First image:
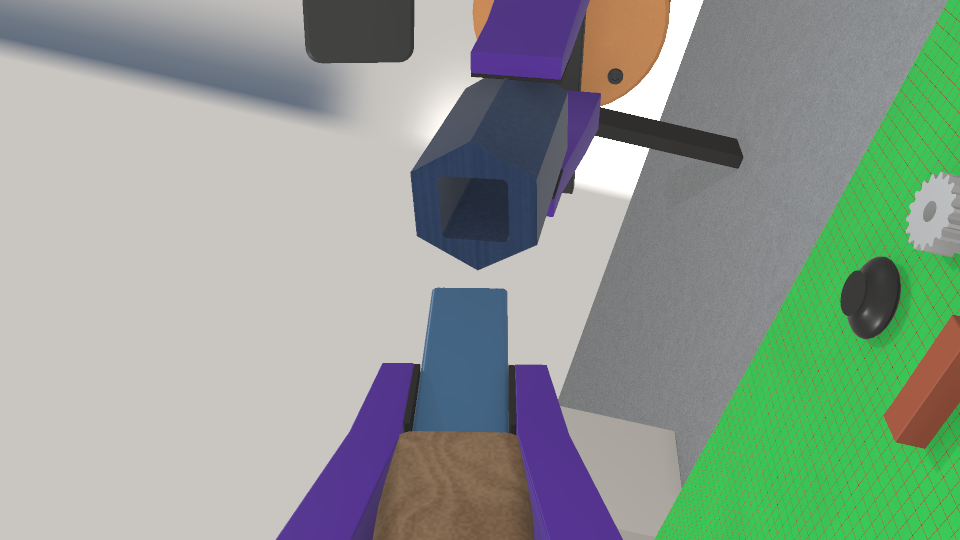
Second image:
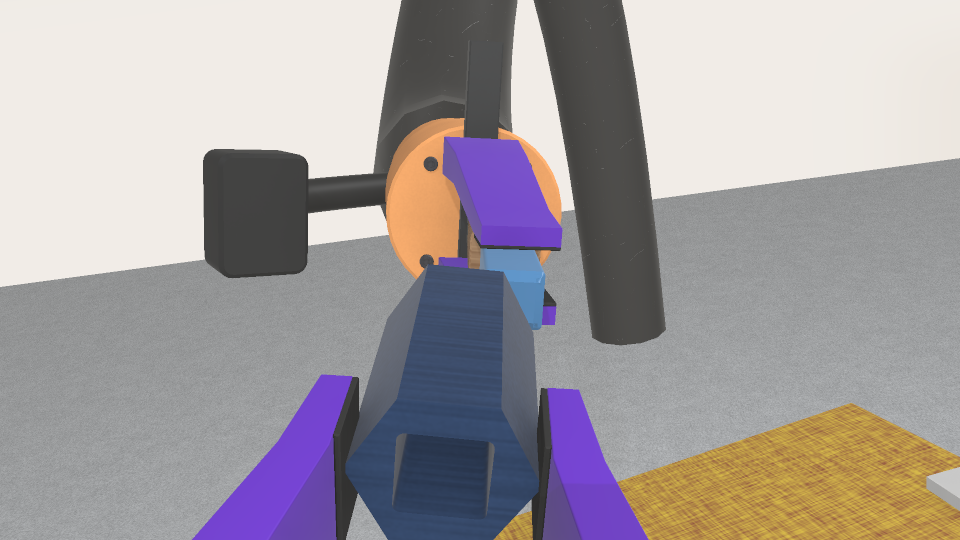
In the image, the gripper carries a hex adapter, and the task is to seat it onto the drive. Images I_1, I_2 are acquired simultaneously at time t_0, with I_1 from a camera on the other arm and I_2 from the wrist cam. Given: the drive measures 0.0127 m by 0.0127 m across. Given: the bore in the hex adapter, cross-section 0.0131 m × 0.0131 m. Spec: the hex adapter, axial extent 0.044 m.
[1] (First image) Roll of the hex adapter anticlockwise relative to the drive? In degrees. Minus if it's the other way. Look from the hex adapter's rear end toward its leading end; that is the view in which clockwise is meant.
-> -2
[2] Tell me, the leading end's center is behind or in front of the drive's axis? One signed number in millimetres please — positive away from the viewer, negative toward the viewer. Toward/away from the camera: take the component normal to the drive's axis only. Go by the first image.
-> -11.0
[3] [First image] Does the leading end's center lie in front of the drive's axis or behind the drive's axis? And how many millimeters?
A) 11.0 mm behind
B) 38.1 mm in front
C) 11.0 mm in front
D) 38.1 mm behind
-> C
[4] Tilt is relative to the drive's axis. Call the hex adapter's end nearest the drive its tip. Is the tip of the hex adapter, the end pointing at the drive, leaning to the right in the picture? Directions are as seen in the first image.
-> No
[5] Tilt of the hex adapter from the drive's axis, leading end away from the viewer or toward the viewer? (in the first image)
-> Away
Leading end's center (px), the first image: (473, 209)
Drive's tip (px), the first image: (470, 312)
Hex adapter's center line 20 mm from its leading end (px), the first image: (495, 163)
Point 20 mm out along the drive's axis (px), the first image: (473, 255)
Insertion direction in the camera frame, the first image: [-0.02, 0.51, -0.86]
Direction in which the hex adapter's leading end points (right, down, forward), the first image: [-0.22, 0.54, -0.82]
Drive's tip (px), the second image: (513, 302)
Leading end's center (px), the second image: (460, 325)
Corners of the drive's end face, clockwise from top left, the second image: (490, 276), (540, 278), (537, 327), (487, 325)
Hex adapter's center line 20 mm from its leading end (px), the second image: (453, 382)
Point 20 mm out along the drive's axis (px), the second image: (520, 330)
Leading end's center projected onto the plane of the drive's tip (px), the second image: (460, 300)
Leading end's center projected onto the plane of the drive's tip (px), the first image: (470, 258)
